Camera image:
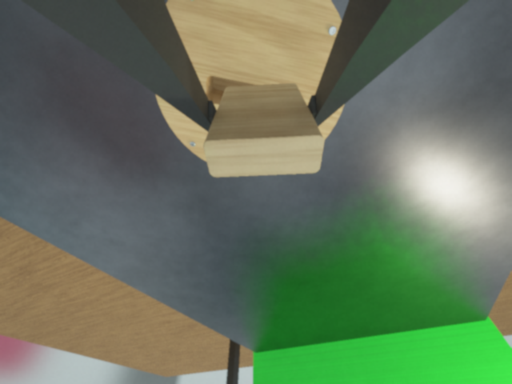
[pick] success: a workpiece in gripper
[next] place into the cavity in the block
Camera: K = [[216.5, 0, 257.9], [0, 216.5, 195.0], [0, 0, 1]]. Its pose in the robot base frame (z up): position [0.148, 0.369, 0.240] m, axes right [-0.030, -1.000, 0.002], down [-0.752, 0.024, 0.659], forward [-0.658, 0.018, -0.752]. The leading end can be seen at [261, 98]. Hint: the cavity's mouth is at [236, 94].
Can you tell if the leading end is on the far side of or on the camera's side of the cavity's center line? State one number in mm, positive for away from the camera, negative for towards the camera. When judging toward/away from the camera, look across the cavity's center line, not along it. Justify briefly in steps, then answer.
Leading end at [261, 98], cavity at [236, 94]
Gap along the axis ≈ 42.9 mm
Pushed straight in, it lands at [260, 81]
Its miss has a component of 16.8 px towards the camera
Scale that way ≈ 1.3 px/mm
Offset = 16.8 / 1.3 = 12.9 mm
Answer: -12.9
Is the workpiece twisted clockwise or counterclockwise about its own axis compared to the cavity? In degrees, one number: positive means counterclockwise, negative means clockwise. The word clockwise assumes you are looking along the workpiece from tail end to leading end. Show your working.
Across its leading end, its midline runs from [226, 100] to [296, 97]
Matched to the cavity, that would run from [226, 91] to [295, 105]
So it's rolled about 14° counterclockwise
Answer: 14
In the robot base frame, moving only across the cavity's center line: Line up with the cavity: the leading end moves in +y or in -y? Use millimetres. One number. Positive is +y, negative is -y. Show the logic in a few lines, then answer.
Move right ≈ -18.6 mm, along [-0.18, -0.98, 0.00]
Move away from the camera ≈ 13.0 mm, along [-0.98, 0.18, 0.00]
y: -18.6 × -0.98 + 13.0 × 0.18 = 20.6 mm
Answer: 20.6
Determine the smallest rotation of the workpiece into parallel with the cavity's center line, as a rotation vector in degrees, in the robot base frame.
[0, 0, 0]
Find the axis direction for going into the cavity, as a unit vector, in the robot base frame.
[0.00, 0.00, -1.00]
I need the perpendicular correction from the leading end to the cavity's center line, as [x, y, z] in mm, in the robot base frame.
[-9.4, 20.6, 0.0]
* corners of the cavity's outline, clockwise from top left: [206, 74], [268, 87], [263, 113], [205, 102]
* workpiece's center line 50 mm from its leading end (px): [262, 131]
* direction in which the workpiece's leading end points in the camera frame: [0.00, -0.66, 0.75]
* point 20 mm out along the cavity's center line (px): [234, 102]
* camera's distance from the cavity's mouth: 20.2 cm
